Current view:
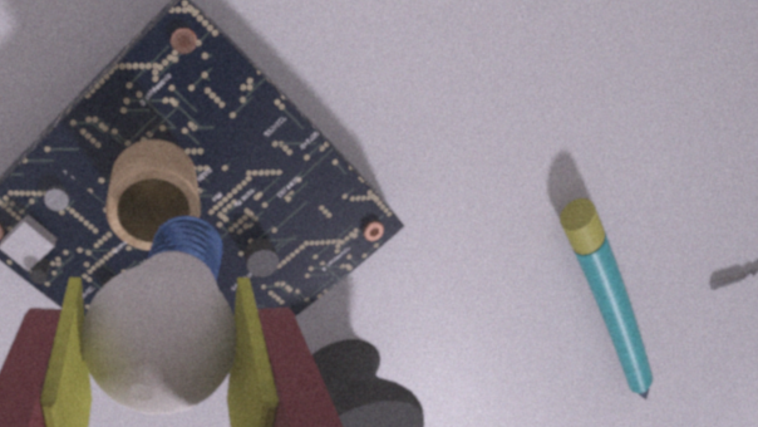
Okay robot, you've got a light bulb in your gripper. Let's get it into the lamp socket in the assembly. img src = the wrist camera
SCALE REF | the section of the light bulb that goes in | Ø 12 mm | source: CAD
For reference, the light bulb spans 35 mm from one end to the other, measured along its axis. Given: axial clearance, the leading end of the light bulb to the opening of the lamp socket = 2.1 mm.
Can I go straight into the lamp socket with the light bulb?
No. Swing the light bulb's back end 12 deg right, pivoting on its leading end. Move the light bulb 6 mm left and 6 mm to the near side. Then guide it straight in.
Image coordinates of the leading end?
[189, 244]
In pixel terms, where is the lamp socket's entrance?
[153, 211]
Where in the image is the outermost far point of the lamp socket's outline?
[154, 242]
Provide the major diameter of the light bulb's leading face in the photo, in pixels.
67 px
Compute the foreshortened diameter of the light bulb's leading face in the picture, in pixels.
56 px
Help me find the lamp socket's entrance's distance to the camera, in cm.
9.8 cm
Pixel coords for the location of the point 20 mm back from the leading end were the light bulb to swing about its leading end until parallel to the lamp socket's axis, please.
[195, 317]
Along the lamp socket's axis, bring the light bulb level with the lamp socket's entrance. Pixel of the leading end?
[188, 237]
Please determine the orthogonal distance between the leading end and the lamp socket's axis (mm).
8 mm
